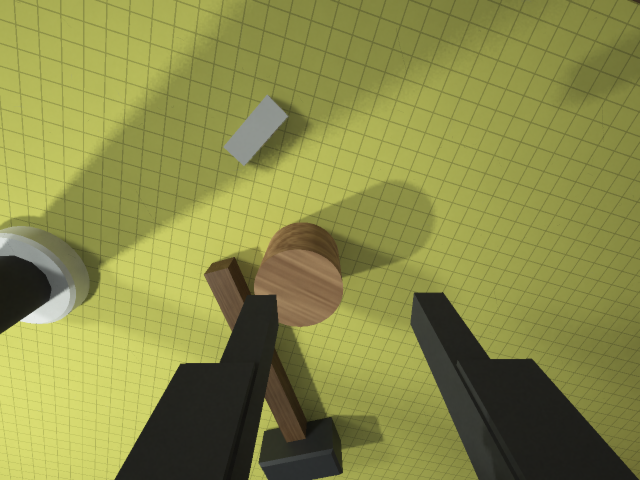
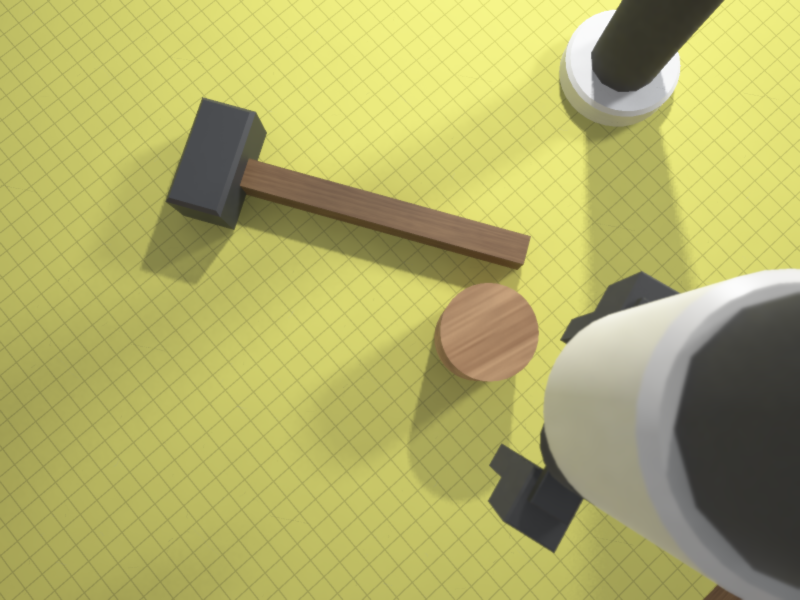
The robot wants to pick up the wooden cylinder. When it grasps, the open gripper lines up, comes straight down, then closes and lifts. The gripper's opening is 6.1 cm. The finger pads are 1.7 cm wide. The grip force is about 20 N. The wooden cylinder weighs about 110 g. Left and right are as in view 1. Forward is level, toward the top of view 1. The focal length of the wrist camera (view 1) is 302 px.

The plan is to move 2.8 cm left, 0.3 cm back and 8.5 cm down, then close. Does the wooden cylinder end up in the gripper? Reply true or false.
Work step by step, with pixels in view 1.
Open fingertips: (254, 243) and (338, 242)
Their height above the table: 4.5 cm
Way in: clear.
The fingers overlap it by 1.3 cm from their tips.
They meet a corner or a slope.
That's too steep for friction to hold.
Answer: false

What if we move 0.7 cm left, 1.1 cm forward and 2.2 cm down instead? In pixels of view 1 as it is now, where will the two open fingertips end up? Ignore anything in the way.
(268, 265) and (387, 263)

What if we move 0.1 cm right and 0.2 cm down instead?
(280, 306) and (411, 304)

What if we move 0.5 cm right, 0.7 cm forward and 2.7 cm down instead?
(293, 268) and (408, 266)

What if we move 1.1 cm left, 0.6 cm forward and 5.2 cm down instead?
(269, 250) and (369, 249)

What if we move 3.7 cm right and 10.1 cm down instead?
(342, 232) and (422, 230)

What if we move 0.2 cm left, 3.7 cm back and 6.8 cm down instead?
(290, 296) and (376, 295)

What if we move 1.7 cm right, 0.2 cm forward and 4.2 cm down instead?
(315, 264) and (419, 263)

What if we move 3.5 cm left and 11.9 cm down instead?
(254, 224) and (328, 223)
